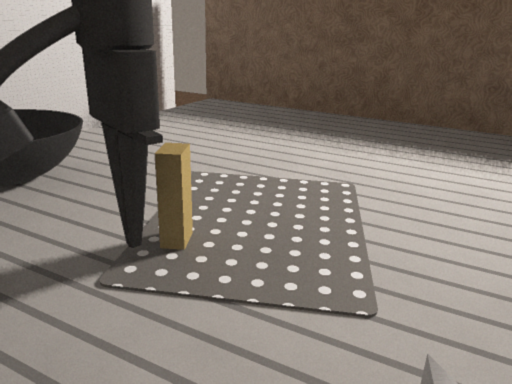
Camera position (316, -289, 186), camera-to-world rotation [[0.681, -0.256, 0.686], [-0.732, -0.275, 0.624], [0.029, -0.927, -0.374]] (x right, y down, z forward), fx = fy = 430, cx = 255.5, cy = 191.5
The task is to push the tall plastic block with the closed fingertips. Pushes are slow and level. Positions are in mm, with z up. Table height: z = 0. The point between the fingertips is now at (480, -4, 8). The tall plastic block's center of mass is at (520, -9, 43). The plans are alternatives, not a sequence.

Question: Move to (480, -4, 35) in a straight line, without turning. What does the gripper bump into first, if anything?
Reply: Nothing

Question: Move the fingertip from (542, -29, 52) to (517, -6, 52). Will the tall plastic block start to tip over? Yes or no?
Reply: Yes

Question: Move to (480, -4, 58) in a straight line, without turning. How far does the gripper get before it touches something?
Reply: All the way

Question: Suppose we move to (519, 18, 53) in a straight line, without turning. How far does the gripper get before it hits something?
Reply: About 29 mm
